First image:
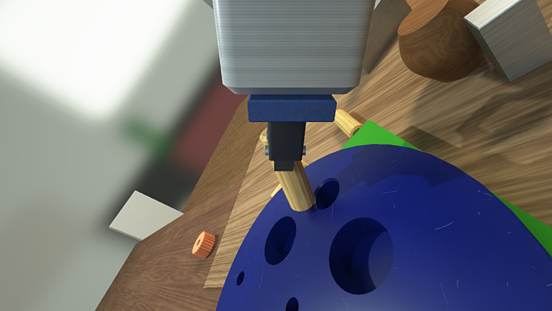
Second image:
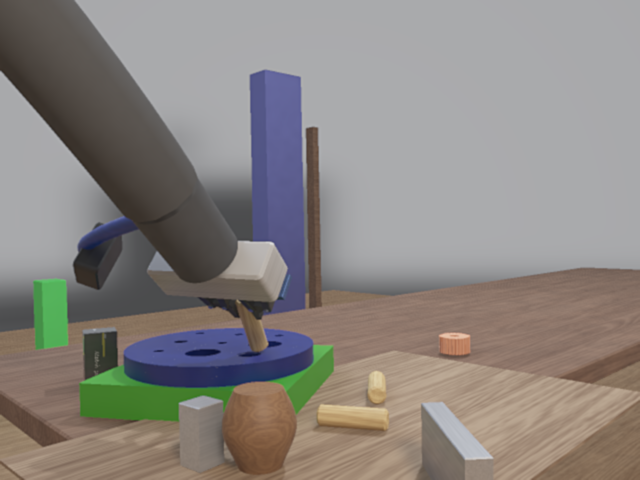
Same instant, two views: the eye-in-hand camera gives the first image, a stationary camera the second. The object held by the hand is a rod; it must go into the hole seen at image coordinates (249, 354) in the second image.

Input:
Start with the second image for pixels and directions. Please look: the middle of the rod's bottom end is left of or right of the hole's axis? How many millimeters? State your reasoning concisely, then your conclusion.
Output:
Leading end at [259, 347], hole at [249, 354]
Gap along the axis ≈ 3.5 mm
Pushed straight in, it lands at [259, 350]
Its miss has a component of 10.6 px right
Scale that way ≈ 1.06 px/mm
Offset = 10.6 / 1.06 = 10.0 mm
Answer: 10.0 mm right
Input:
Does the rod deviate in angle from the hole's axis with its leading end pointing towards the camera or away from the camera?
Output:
Away
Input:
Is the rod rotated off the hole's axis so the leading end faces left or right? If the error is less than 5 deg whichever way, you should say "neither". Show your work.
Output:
Leading end at [259, 347]
30 mm back along its center line: [251, 322]
If it were straight, that would be at [258, 316]
The difference has a component of 7.2 px left
At about 1.06 px/mm, that's 7.2 / 1.06 = 6.8 mm
Its tail end leans asin(6.8 / 30) = 13° that way, so its leading end points right
Answer: Right
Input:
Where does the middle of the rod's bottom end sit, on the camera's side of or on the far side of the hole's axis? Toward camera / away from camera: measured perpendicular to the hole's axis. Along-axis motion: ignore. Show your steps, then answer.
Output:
The second image: leading end at [259, 347], hole at [249, 354]
The first image: leading end at [303, 203], hole at [325, 193]
Let g be the gap along the axis, d the offset away from the second image's camera, and s the offset to the right in the second image
s ≈ 10.1 mm
In the second image it looks 6.3 mm out along the axis: 0.98 g + 0.21 d = 6.3
In the first image it looks 13.9 mm across the axis (down is positive): 1.0 d + 0.05 s = 13.9
Solving: g = 3.6 mm, d = 13.4 mm
Answer: Far side
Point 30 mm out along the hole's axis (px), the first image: [290, 170]
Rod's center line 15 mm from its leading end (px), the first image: [296, 187]
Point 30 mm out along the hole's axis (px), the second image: [248, 322]
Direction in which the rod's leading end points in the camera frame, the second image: [0.19, 0.85, 0.49]
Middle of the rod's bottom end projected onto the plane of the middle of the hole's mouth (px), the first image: [306, 205]
